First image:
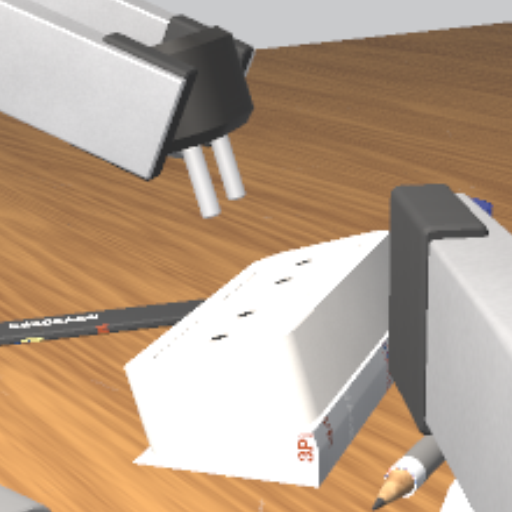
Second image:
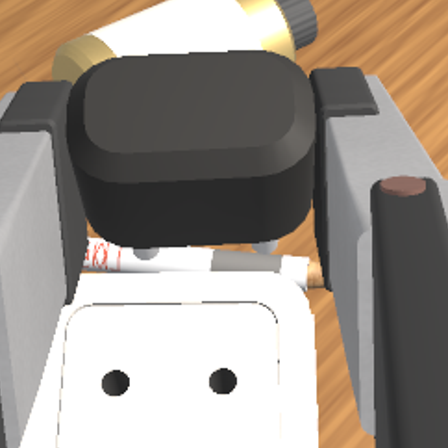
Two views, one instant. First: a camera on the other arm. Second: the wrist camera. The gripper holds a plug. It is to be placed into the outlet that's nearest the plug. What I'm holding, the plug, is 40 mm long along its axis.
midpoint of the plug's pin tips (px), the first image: (225, 207)
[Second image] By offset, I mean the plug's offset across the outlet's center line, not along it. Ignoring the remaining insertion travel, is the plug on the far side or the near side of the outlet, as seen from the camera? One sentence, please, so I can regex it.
It is on the far side.
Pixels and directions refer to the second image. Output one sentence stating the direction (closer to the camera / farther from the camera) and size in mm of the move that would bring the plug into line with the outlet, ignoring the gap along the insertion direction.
Move it 9.3 mm closer to the camera.
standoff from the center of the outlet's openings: 29.9 mm
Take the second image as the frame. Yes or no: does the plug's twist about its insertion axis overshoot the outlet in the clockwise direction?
No
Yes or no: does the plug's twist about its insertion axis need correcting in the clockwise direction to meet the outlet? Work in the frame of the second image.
Yes
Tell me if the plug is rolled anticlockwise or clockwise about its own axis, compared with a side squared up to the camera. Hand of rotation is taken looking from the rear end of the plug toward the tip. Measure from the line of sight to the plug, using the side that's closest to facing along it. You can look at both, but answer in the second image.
clockwise
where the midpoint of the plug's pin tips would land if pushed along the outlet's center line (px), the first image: (262, 326)
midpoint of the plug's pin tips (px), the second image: (205, 246)
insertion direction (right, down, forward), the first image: [0.30, 0.93, 0.20]
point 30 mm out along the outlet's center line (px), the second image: (154, 307)
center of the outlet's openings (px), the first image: (232, 325)
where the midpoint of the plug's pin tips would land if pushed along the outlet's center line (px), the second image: (214, 326)
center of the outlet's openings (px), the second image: (169, 382)
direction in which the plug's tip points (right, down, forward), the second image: [0.00, 0.52, 0.85]
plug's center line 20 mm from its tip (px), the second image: (198, 181)
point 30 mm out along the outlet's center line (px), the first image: (196, 209)
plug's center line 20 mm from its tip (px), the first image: (199, 124)
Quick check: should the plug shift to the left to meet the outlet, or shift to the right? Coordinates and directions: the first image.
It should shift to the left.
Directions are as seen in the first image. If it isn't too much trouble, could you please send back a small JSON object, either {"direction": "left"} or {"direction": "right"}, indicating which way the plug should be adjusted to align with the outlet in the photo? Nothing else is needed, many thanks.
{"direction": "left"}
